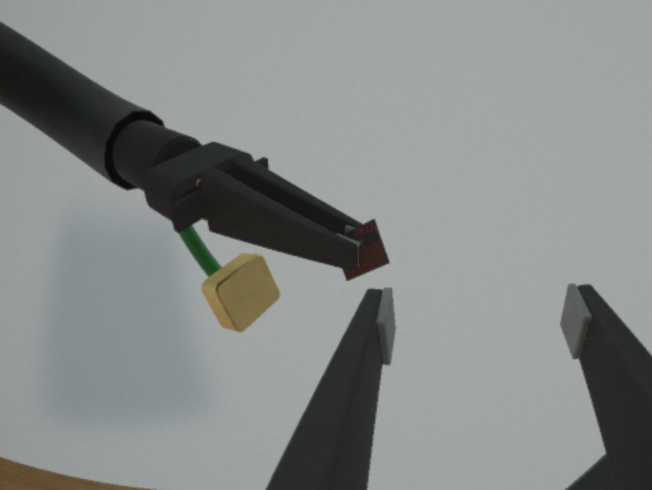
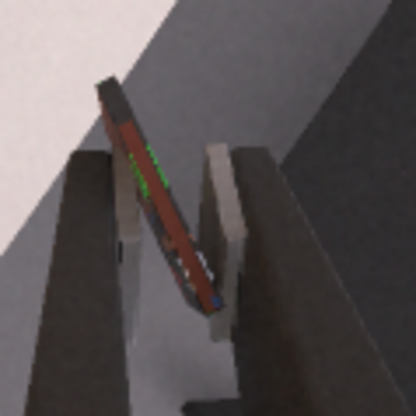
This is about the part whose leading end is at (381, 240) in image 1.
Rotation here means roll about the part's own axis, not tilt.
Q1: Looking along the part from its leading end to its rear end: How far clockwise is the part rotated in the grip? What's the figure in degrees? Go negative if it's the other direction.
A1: 24
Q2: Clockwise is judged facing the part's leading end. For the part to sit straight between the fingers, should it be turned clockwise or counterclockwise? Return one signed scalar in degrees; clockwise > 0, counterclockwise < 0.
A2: -24
